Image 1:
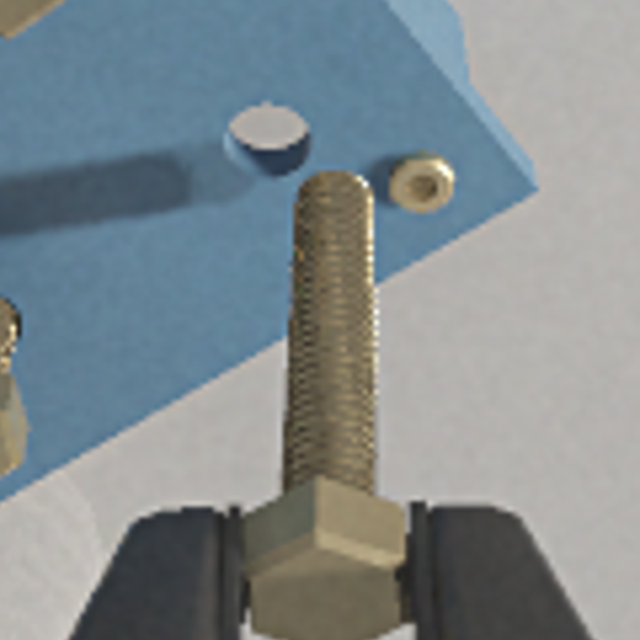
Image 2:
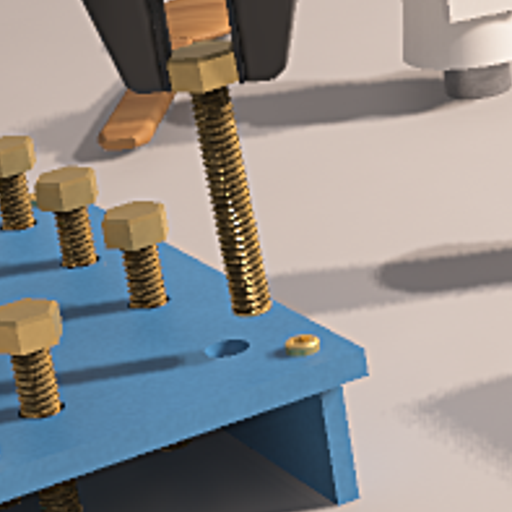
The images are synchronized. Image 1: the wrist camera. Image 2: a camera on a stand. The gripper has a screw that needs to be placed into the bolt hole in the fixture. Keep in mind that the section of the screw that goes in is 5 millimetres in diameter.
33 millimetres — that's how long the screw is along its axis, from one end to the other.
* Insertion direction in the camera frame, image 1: [-0.01, -0.60, 0.80]
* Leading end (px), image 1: [334, 199]
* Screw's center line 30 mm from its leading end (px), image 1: [327, 560]
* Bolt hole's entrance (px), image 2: [227, 348]
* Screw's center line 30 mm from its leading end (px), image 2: [205, 71]

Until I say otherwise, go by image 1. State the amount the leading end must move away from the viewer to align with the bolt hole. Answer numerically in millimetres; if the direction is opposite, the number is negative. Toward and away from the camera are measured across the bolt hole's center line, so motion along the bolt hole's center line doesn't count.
-1.0
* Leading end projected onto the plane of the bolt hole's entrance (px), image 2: [258, 348]
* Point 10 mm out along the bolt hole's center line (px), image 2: [213, 271]
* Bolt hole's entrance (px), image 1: [268, 142]
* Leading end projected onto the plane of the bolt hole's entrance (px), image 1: [333, 155]
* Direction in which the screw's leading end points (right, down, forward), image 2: [0.17, 0.93, 0.33]

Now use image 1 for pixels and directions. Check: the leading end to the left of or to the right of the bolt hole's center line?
Right
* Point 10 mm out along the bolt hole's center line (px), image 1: [265, 234]
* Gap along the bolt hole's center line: 5.0 mm
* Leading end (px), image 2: [252, 310]
